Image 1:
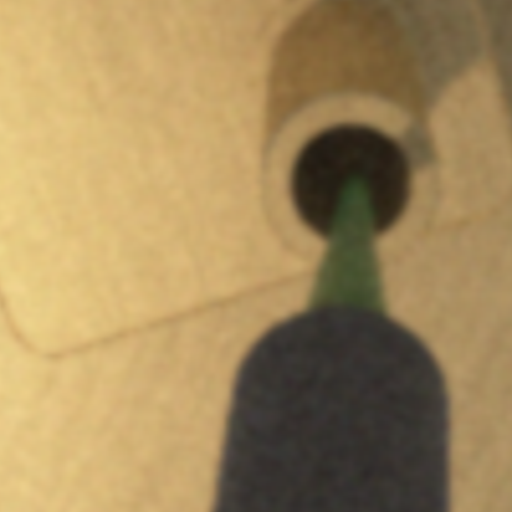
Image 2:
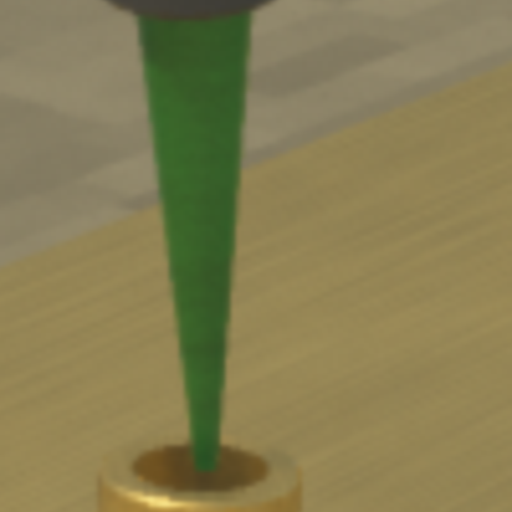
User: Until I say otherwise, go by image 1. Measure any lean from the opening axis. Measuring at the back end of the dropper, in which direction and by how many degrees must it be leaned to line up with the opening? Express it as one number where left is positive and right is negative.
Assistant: -3°
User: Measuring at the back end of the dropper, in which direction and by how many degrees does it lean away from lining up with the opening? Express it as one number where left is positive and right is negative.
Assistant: +3°
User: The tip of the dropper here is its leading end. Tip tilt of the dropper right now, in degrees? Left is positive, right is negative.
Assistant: -3°
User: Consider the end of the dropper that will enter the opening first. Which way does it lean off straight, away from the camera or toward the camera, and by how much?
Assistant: Toward the camera, 6°
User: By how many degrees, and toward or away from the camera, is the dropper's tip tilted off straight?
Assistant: 6 degrees, toward the camera.
